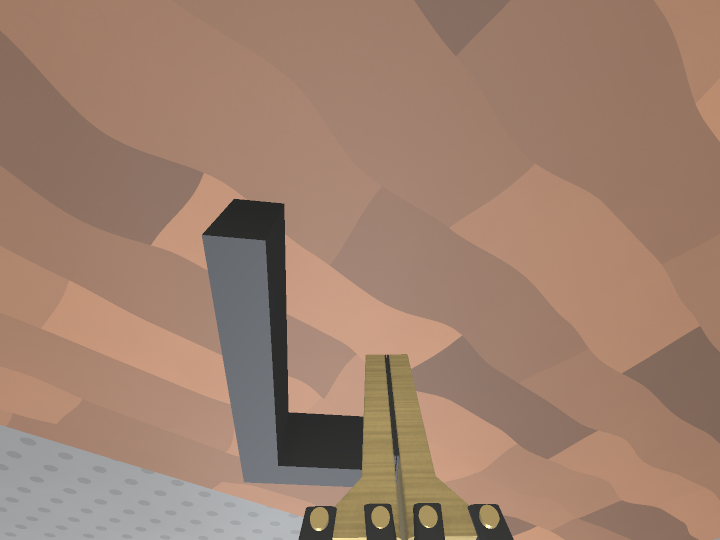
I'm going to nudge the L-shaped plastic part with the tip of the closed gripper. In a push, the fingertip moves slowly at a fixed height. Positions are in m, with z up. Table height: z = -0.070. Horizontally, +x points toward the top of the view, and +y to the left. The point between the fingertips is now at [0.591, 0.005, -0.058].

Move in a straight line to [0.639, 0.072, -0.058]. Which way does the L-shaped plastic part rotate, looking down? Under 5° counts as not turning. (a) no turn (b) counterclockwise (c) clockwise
b
